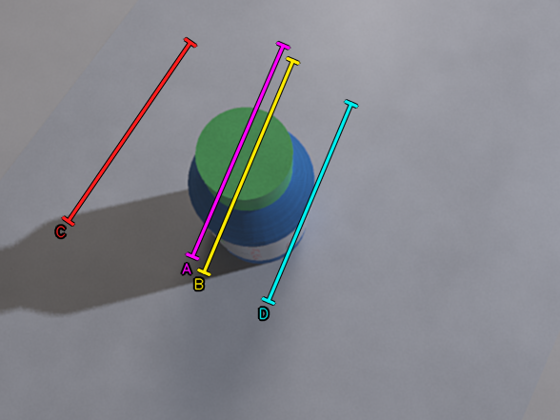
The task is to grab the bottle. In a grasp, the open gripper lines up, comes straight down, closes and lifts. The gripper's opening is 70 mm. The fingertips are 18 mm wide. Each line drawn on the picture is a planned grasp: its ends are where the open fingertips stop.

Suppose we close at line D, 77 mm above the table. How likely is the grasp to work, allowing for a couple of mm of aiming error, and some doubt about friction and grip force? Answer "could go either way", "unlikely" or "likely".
unlikely
